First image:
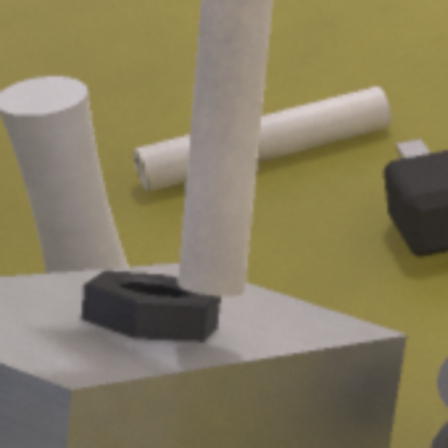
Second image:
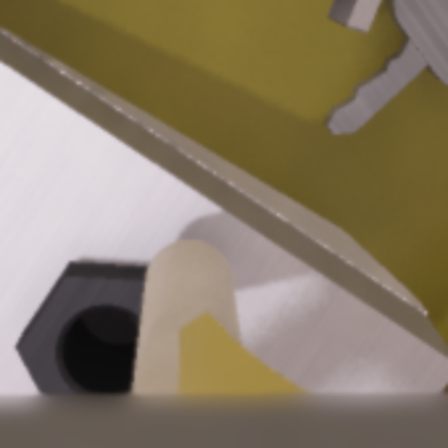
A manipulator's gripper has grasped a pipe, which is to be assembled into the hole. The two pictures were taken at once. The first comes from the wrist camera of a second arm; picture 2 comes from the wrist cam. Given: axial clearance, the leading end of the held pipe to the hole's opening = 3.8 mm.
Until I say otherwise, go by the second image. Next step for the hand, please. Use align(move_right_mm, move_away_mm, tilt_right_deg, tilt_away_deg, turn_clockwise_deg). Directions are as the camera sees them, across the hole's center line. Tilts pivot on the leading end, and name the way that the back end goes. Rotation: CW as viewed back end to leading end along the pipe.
align(-8.7, 12.1, -1, -1, 0)
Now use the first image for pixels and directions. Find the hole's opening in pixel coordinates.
(154, 286)
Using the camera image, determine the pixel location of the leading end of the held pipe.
(211, 287)
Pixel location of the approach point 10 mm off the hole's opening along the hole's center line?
(160, 228)
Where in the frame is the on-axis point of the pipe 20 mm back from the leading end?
(222, 165)
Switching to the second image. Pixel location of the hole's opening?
(106, 354)
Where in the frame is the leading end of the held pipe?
(189, 281)
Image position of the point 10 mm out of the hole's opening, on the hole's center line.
(100, 379)
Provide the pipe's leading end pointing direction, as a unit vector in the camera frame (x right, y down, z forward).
[0.00, -0.23, 0.97]
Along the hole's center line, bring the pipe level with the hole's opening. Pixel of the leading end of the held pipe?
(189, 274)
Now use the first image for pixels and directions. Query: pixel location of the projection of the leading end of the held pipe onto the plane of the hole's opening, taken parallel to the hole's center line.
(209, 310)
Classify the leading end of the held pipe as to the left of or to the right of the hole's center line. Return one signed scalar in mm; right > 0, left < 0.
+9
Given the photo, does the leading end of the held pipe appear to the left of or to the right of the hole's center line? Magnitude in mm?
9 mm right
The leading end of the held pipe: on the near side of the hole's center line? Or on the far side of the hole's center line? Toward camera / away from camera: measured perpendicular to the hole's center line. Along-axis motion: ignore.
near side
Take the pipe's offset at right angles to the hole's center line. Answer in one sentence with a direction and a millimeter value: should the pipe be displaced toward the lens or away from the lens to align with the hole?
It should be displaced 12 mm away from the lens.
